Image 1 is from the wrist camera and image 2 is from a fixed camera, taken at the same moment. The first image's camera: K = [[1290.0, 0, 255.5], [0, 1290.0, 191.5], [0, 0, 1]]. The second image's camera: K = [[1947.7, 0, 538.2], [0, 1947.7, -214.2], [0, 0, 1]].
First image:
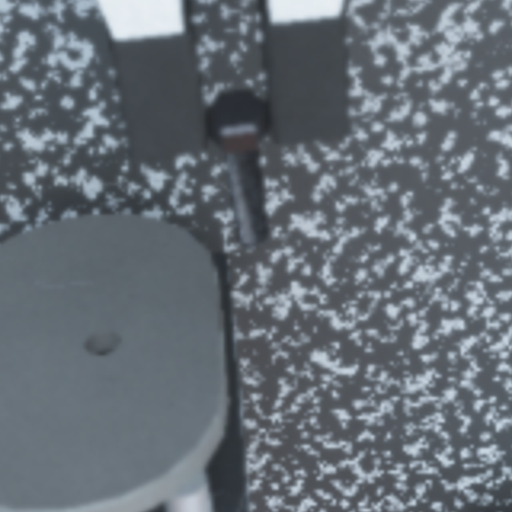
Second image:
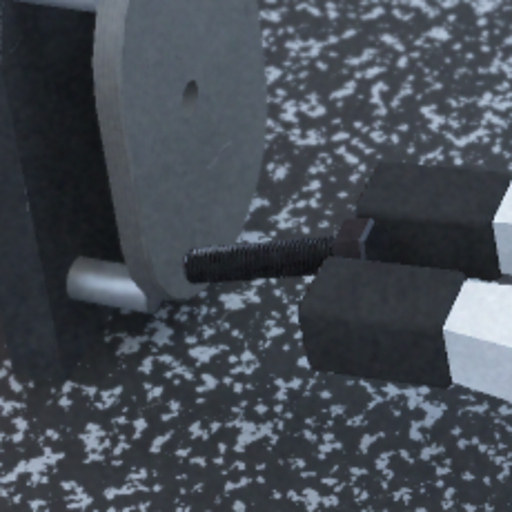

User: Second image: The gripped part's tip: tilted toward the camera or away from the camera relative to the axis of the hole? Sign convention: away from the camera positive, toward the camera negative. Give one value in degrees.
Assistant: 11

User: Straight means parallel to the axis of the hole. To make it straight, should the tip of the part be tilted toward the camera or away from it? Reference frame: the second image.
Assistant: The tip should be tilted 11° toward the camera.

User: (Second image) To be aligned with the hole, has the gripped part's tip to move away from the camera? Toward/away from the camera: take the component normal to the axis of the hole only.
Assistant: Yes

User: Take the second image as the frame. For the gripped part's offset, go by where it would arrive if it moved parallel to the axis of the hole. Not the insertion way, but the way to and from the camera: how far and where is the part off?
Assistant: 10.0 mm too close to the camera

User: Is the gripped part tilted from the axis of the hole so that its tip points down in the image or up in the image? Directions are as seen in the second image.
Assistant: Down

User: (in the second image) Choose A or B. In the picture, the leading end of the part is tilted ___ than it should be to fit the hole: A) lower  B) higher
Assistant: A
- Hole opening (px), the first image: (102, 342)
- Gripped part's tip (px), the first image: (253, 236)
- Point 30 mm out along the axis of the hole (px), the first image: (56, 133)
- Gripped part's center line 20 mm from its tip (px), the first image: (238, 126)
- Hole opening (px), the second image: (189, 99)
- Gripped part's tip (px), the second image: (192, 265)
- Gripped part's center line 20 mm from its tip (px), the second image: (353, 253)
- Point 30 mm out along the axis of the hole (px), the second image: (433, 137)
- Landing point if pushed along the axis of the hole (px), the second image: (121, 253)
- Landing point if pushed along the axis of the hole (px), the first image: (260, 290)

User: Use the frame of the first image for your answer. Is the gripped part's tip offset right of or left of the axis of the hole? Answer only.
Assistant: Right
